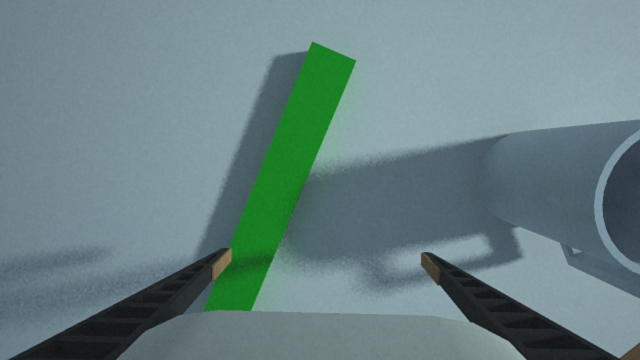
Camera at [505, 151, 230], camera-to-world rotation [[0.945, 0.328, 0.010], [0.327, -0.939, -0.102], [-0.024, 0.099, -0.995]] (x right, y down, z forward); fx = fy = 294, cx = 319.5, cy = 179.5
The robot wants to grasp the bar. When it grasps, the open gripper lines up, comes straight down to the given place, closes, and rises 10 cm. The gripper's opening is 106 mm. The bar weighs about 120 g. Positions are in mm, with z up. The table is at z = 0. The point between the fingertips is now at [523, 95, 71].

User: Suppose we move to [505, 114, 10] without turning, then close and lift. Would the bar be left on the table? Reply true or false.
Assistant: false
